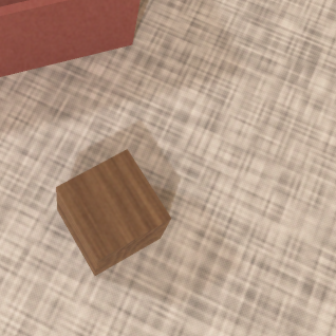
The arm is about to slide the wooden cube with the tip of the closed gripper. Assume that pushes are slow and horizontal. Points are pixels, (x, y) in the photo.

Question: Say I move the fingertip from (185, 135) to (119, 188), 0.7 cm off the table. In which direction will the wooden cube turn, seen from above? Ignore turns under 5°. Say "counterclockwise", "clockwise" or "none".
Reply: counterclockwise
